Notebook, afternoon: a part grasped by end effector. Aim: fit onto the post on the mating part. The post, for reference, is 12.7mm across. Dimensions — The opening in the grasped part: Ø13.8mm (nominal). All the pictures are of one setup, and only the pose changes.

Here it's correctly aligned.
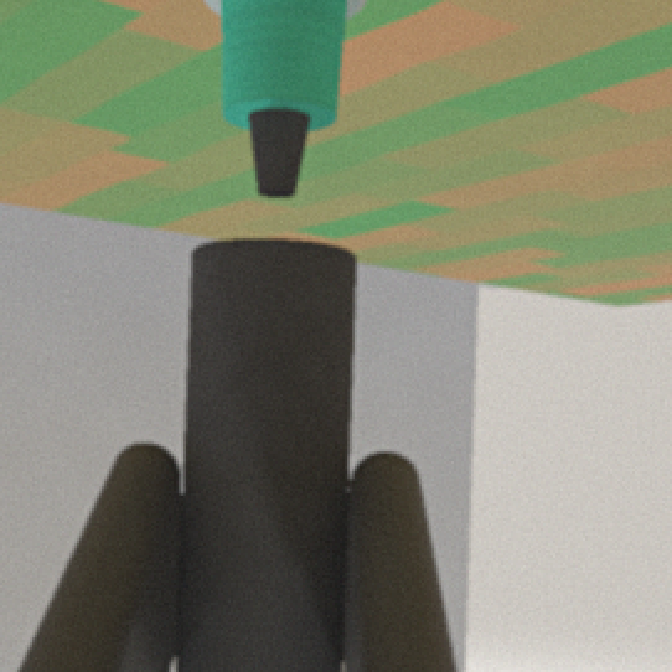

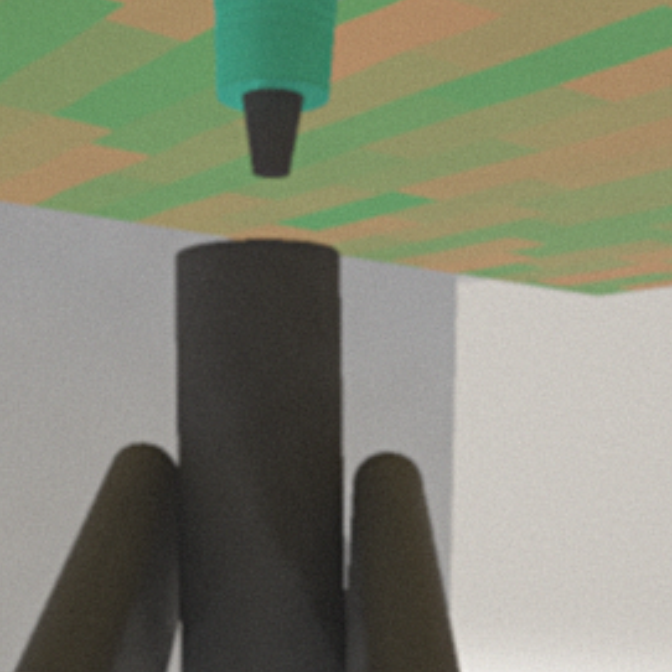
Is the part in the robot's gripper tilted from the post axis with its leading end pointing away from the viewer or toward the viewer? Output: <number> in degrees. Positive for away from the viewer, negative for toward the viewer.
0
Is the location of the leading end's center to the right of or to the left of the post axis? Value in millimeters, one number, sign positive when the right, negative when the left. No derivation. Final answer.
-1.2
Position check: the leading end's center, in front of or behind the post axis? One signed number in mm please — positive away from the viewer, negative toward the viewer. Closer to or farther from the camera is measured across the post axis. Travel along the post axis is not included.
-1.1
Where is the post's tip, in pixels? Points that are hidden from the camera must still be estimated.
(271, 173)
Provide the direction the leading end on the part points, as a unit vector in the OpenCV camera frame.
[-0.01, -1.00, 0.02]

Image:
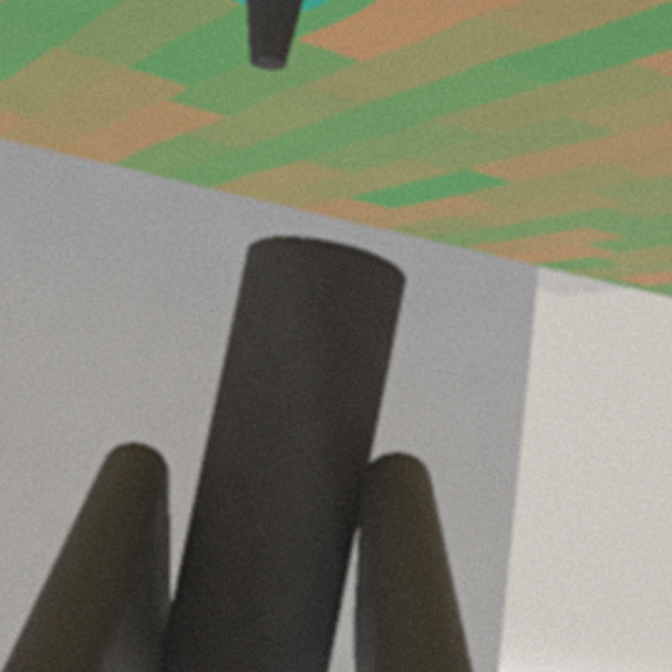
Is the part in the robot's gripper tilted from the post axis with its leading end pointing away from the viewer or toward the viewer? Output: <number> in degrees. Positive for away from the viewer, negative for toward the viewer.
+6
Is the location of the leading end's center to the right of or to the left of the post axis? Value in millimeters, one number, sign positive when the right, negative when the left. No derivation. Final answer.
+8.2
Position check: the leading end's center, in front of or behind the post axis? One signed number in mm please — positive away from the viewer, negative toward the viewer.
-1.7
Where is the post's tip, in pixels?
(267, 63)
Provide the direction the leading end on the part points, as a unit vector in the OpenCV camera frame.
[0.20, -0.97, 0.11]

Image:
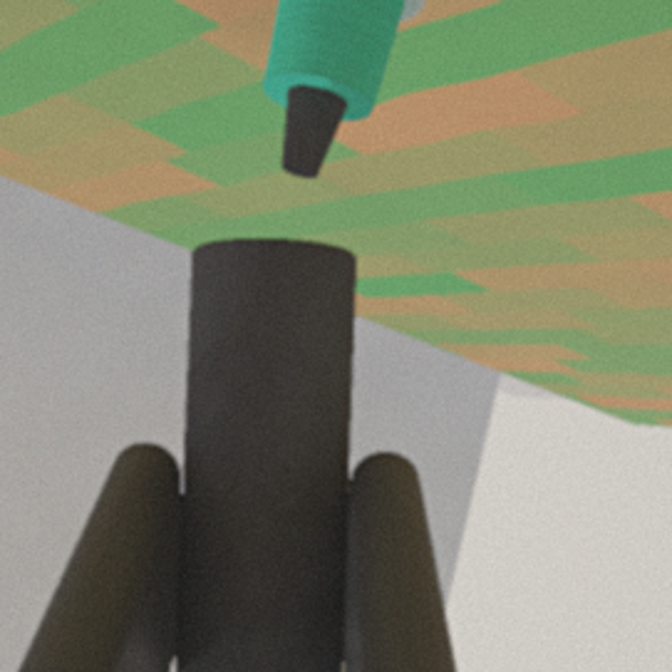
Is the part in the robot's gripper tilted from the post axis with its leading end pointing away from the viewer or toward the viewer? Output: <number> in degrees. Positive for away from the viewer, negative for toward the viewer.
-2
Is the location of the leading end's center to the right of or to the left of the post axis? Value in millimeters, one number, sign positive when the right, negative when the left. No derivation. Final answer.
-0.5
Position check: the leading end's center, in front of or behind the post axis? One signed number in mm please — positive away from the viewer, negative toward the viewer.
-0.1
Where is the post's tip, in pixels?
(299, 171)
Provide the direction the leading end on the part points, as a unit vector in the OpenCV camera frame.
[0.04, -1.00, 0.03]

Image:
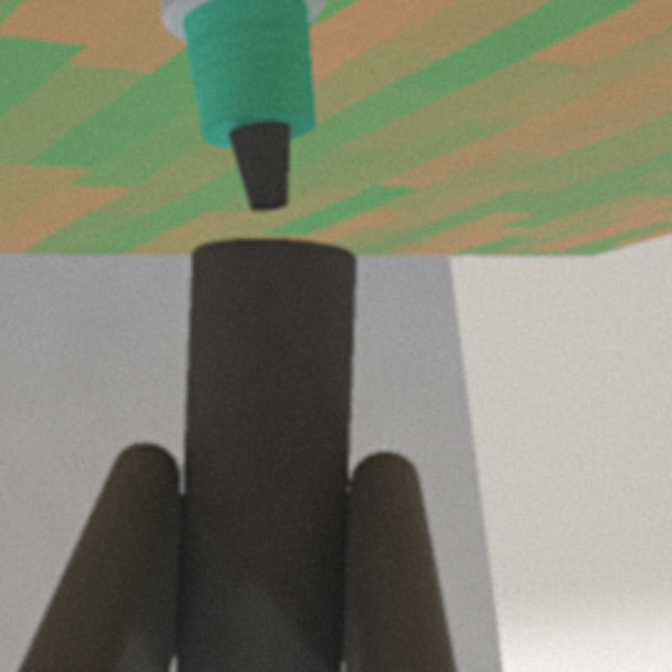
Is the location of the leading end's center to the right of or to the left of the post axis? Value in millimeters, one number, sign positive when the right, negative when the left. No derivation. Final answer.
-0.1
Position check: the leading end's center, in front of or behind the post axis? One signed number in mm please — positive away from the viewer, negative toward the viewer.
0.0
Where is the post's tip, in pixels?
(269, 207)
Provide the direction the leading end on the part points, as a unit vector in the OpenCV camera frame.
[0.04, -1.00, 0.03]

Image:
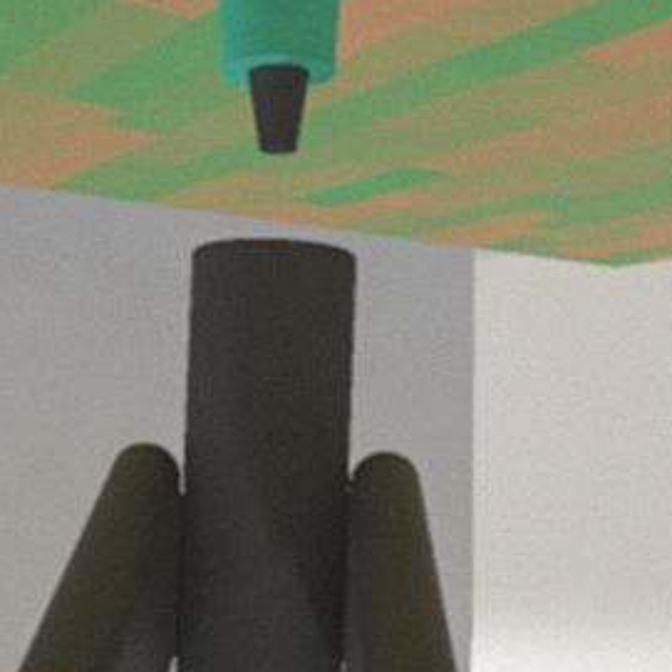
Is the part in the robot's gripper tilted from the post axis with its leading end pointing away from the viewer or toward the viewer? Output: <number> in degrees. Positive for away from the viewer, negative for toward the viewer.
+1
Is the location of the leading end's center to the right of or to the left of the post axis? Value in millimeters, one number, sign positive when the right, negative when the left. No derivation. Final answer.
-0.3
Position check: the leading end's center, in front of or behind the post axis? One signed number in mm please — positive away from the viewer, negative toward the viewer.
0.0
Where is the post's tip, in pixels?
(278, 150)
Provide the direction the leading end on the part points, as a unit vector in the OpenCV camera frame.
[0.04, -1.00, 0.03]

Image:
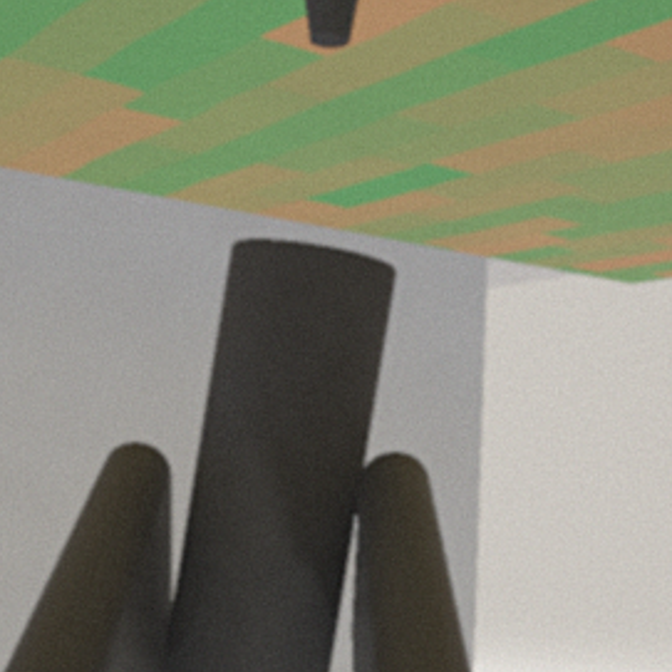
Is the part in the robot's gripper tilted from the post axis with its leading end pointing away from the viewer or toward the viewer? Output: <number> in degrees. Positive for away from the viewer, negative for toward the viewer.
-2
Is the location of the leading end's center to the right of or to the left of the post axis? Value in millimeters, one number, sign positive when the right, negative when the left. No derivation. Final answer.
-0.7
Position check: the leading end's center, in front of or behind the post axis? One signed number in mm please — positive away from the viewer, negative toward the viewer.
+6.7
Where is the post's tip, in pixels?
(329, 41)
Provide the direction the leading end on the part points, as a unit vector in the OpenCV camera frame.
[0.16, -0.99, -0.01]
